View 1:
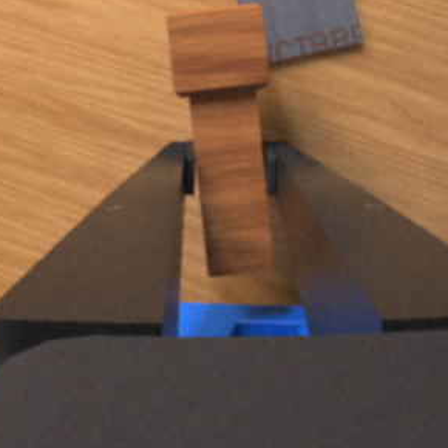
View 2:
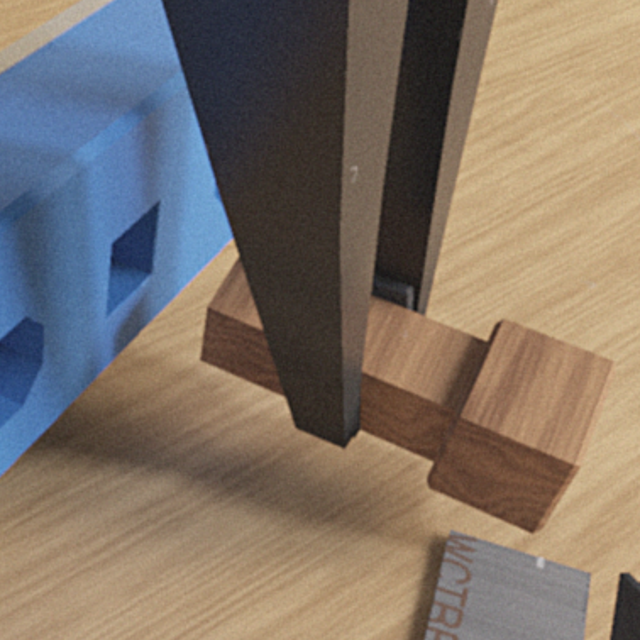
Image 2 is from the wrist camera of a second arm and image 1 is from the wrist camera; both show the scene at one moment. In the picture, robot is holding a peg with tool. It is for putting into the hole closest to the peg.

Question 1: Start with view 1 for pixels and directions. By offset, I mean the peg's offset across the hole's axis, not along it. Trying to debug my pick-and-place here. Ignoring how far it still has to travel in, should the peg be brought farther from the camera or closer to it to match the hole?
Closer
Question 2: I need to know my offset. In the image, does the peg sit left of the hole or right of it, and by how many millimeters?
Left of it, 6 mm
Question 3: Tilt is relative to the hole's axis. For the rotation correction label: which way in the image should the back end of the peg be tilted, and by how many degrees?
Right, 3.4°
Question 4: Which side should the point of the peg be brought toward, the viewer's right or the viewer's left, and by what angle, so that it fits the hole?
The viewer's left, 3.4°
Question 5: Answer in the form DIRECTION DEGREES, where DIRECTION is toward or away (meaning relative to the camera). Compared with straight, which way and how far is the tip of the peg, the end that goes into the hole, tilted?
toward 5.3
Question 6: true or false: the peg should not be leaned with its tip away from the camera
false
